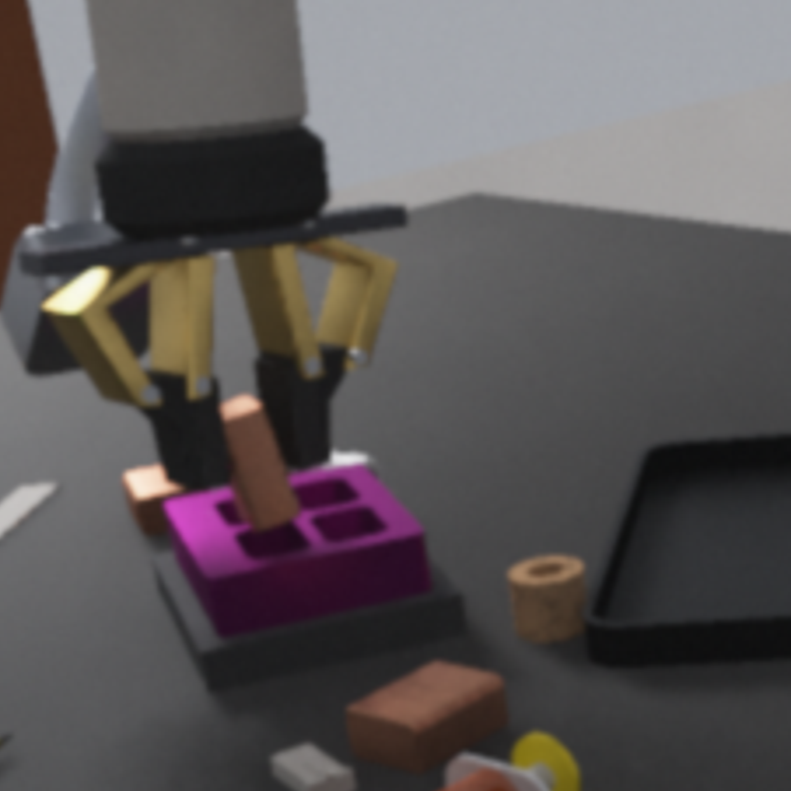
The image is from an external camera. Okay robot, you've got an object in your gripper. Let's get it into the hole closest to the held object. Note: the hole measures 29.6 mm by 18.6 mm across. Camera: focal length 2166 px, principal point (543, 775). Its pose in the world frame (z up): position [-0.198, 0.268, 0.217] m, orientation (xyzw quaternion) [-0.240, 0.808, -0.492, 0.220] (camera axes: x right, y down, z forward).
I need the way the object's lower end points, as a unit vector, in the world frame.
[-0.17, -0.07, -0.98]
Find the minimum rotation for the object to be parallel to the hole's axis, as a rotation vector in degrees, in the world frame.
[4, -10, 0]
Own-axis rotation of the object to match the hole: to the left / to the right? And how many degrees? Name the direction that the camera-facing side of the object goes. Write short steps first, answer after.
Across its lower end, its midline runs from (250, 525) to (292, 509)
Matched to the hole, that would run from (249, 525) to (293, 509)
So it's rolled about 1° to the right
Answer: 1° left
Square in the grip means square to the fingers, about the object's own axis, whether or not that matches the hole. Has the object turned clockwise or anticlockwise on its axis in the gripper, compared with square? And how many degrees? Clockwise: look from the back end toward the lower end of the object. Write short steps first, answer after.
Across its lower end, its midline runs from (250, 525) to (292, 509)
Square in the fingers, that would run from (252, 526) to (290, 508)
So it's rolled about 18° clockwise
Answer: 18° clockwise
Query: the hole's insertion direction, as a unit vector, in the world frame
[0.00, 0.00, -1.00]
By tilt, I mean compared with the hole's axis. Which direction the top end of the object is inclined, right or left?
It is inclined to the left.
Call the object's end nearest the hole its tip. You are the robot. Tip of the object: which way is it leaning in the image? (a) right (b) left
a
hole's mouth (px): (271, 540)
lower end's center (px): (271, 517)
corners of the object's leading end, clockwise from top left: (242, 518), (284, 502), (301, 516), (257, 533)
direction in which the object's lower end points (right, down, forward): [0.29, 0.88, 0.36]
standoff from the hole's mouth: 5.9 mm
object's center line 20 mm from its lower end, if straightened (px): (259, 449)
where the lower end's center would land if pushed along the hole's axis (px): (275, 537)
